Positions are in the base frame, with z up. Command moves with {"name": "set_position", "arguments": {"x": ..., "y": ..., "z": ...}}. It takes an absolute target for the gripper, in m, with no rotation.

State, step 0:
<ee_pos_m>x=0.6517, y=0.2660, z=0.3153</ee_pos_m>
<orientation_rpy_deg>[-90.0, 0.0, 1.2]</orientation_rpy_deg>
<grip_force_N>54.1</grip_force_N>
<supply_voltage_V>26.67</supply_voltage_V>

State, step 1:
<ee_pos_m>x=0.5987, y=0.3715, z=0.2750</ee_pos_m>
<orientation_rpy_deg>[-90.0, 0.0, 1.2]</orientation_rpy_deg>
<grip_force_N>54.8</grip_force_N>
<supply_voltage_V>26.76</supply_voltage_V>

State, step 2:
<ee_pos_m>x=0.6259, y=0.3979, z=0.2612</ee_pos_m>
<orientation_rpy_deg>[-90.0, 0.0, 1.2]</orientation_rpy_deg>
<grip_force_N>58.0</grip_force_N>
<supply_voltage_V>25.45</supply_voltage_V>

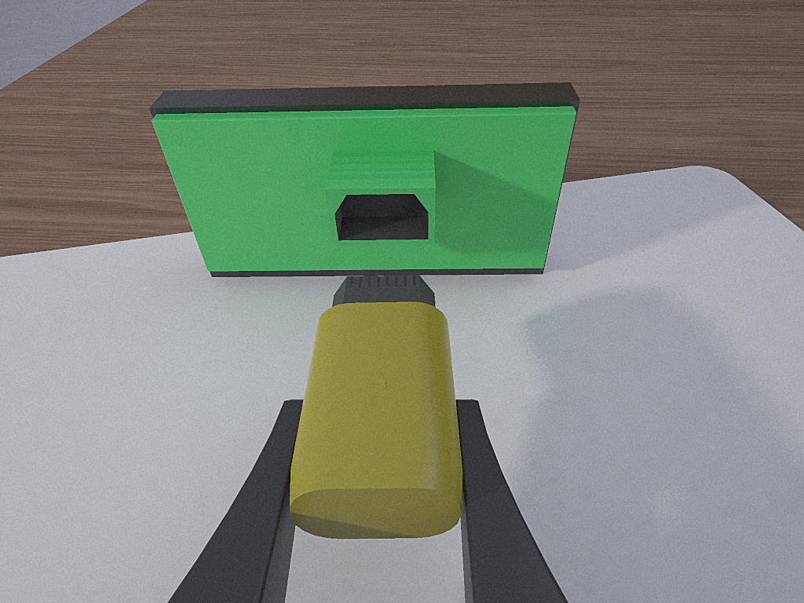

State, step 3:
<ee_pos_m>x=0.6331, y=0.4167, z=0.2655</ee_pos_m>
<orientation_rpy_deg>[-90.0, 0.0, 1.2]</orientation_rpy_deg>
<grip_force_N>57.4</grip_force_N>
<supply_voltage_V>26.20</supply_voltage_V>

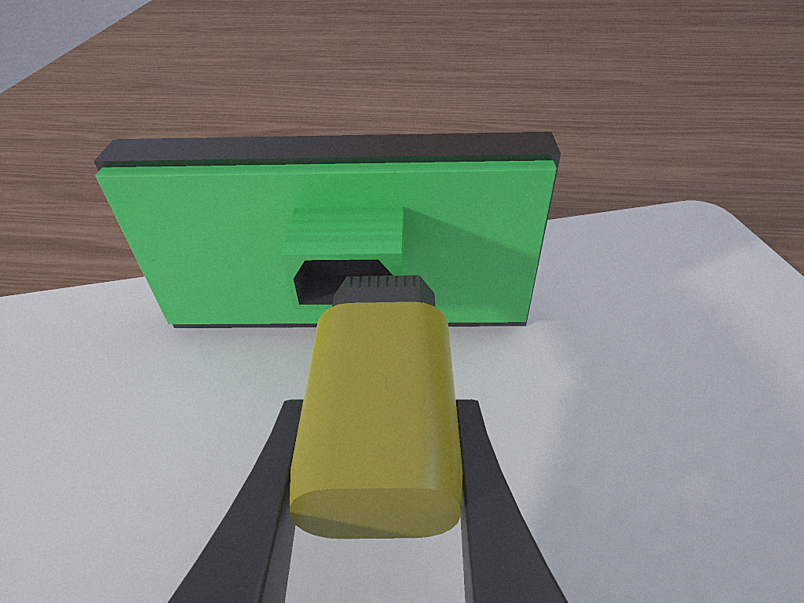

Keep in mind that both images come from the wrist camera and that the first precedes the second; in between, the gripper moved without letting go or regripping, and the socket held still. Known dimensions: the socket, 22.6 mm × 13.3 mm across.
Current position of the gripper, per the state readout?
x=0.6331, y=0.4167, z=0.2655

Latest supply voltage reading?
26.20 V
